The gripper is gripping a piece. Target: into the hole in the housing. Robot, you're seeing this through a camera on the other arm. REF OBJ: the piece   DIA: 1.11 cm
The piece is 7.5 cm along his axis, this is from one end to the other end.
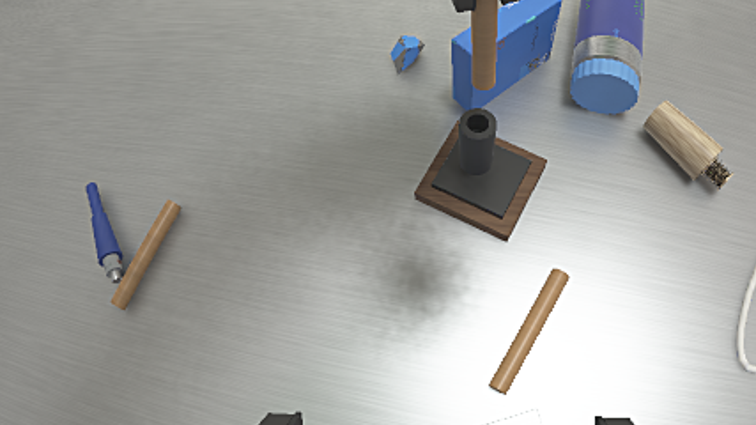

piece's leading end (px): [483, 81]
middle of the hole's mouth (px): [477, 123]
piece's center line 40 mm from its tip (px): [484, 21]
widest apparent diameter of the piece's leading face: 23 px
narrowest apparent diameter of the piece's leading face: 17 px
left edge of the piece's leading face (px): [471, 81]
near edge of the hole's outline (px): [477, 132]
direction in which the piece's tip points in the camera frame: [0.03, 0.34, 0.94]
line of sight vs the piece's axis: 41°
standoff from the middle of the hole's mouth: 30.5 mm
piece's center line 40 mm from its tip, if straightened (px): [487, 27]
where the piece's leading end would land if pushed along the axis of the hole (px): [481, 115]
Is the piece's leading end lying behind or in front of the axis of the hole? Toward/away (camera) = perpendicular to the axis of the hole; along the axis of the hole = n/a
behind
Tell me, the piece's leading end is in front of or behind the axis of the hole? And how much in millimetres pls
behind, 4.8 mm
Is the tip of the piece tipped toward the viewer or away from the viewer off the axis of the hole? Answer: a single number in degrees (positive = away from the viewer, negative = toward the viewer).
-5
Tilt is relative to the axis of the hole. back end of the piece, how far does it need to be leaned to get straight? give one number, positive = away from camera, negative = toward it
-5°
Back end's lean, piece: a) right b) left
b
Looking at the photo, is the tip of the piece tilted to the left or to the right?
To the right.
